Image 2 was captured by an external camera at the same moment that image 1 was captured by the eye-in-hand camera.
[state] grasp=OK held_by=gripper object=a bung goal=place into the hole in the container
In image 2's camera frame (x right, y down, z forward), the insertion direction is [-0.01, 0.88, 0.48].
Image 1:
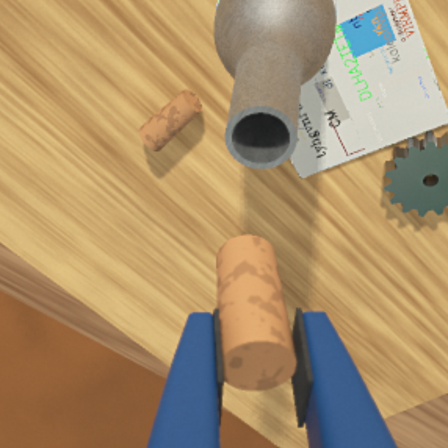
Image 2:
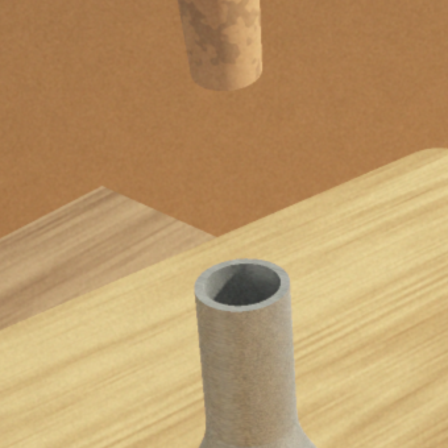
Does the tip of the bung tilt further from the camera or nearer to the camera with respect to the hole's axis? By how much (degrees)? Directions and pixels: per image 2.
further, 9°
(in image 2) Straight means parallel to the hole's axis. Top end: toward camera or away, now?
toward
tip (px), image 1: (245, 257)
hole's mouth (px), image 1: (260, 138)
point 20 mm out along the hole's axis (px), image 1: (253, 199)
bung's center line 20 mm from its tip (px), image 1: (255, 344)
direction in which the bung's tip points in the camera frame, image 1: [-0.02, -0.76, 0.65]
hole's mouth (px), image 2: (242, 284)
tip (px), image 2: (226, 70)
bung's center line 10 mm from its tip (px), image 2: (220, 10)
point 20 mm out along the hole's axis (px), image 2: (234, 170)
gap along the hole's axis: 36.0 mm
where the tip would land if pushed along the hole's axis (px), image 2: (241, 284)
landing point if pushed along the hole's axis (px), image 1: (260, 139)
